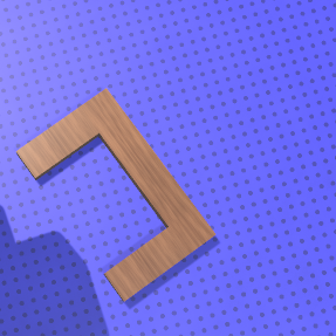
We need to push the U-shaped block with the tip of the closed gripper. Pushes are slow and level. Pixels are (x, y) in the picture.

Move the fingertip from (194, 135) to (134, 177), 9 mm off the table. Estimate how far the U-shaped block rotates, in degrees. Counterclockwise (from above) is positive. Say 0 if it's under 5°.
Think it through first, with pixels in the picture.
In the picture, it goes mostly left.
The center of mass is at (125, 186).
The push's line passes through the center of mass.
Pushing left, through the center of mass, slides it with almost no turn.
Answer: 0
